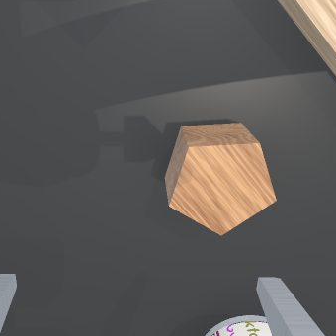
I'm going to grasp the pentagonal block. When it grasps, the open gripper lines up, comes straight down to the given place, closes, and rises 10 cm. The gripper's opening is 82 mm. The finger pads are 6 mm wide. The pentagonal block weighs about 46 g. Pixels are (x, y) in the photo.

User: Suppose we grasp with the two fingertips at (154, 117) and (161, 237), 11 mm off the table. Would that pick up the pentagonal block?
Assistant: No.
